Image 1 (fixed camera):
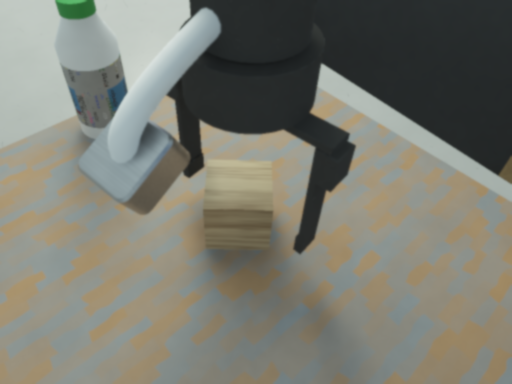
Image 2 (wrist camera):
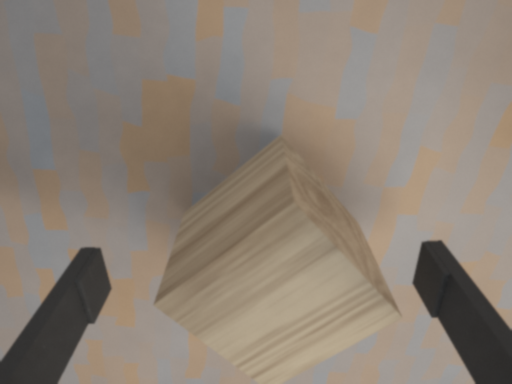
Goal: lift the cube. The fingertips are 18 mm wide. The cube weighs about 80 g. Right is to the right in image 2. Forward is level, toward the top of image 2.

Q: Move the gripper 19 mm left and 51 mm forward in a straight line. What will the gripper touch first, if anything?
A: Nothing
